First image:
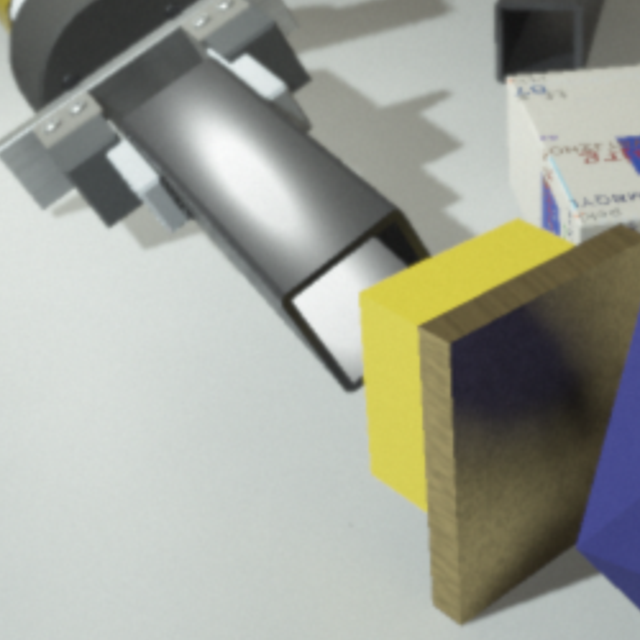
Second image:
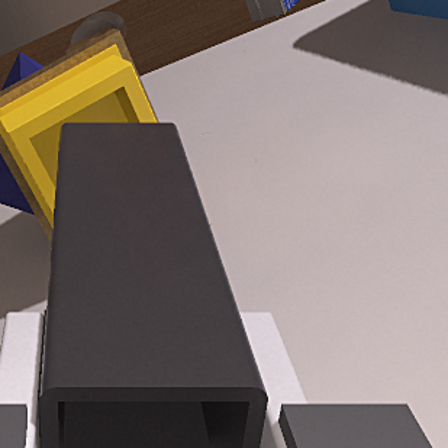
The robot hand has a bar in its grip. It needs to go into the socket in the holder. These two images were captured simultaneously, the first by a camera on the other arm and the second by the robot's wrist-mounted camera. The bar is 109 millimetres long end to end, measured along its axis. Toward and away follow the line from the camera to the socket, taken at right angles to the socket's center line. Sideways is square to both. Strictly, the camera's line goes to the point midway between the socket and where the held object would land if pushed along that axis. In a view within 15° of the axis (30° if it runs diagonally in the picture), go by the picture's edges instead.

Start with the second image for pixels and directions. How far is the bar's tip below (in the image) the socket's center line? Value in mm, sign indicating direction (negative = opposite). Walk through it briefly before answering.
Tip at (117, 178), socket at (99, 159)
Gap along the axis ≈ 21.4 mm
Pushed straight in, it lands at (99, 158)
Its miss has a component of 0.2 px toward the top of the picture
Scale that way ≈ 3.43 px/mm
Offset = 0.2 / 3.43 = 0.1 mm
So: -0.1
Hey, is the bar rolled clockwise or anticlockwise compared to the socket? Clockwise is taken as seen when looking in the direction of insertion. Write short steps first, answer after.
Across its tip, its midline runs from (60, 178) to (173, 178)
Matched to the socket, that would run from (66, 200) to (169, 154)
So it's rolled about 26° clockwise
So: Clockwise
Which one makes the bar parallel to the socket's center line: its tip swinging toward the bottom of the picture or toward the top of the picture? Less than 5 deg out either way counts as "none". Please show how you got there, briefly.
Tip at (117, 178)
50 mm back along its center line: (127, 269)
If it were straight, that would be at (176, 241)
The difference has a component of 27.4 px toward the bottom of the picture
At about 4.55 px/mm, that's 27.4 / 4.55 = 6.0 mm
Its rear end leans asin(6.0 / 50) = 7° that way, so its tip points toward the top of the picture
So: Down
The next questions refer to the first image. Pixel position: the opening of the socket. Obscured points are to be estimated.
(444, 342)
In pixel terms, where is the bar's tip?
(373, 302)
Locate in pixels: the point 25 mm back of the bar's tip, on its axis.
(324, 254)
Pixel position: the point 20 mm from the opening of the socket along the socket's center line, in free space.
(378, 304)
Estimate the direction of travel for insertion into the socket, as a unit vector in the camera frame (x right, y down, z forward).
[0.72, 0.26, -0.64]
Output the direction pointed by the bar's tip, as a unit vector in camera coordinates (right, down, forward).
[0.55, 0.30, -0.78]
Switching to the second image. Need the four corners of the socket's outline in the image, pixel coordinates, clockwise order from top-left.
(28, 138), (123, 85), (165, 178), (76, 227)
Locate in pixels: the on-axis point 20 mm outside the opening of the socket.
(115, 176)
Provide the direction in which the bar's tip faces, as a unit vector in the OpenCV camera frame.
[0.00, -0.54, 0.84]
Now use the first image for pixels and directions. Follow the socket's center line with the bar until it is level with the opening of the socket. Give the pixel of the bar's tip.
(444, 342)
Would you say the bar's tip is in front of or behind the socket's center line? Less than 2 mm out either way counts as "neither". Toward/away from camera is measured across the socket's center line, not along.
neither
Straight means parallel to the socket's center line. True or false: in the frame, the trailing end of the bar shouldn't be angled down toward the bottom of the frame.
False
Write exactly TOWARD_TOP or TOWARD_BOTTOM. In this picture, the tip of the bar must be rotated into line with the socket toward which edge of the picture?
TOWARD_TOP
